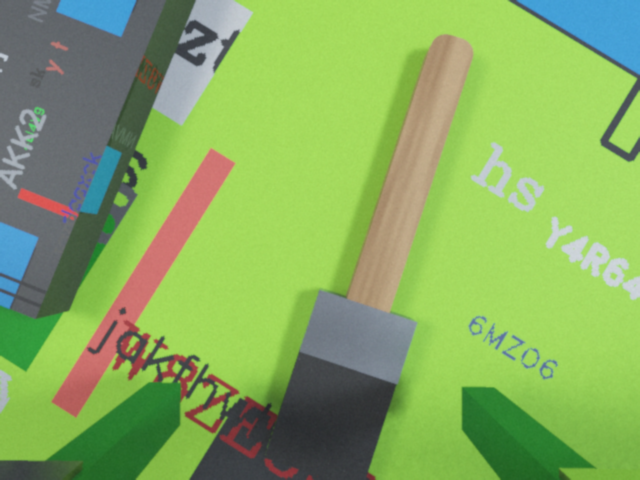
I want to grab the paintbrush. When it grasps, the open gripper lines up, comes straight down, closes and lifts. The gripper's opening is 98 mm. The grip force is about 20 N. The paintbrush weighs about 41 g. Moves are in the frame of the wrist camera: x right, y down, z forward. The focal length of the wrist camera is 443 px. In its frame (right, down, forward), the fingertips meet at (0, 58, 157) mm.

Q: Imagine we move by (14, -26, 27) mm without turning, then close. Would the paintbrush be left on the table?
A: No.
